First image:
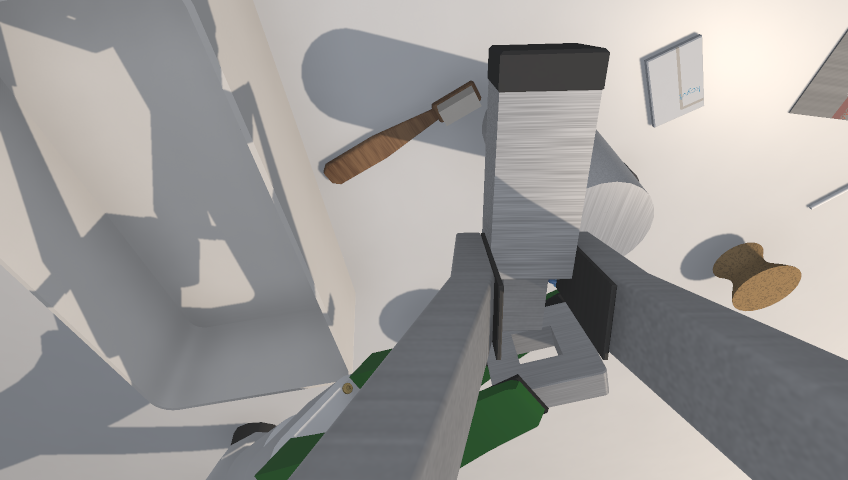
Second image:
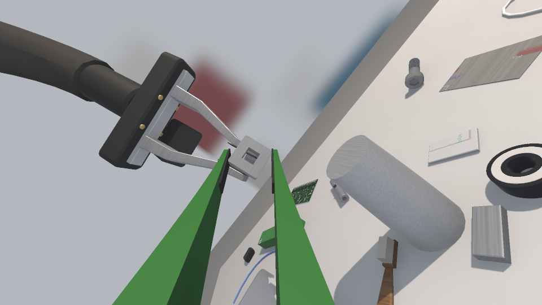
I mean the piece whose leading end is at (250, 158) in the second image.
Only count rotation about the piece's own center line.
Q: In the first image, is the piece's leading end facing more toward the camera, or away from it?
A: Toward
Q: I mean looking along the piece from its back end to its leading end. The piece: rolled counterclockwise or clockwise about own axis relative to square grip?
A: Clockwise
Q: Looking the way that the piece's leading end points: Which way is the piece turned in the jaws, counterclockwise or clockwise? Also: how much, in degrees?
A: 30 deg clockwise
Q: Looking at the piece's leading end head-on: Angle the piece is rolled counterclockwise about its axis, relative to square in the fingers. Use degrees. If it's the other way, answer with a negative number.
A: 30
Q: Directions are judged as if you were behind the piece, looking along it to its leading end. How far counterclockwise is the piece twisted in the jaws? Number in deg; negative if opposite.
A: -30
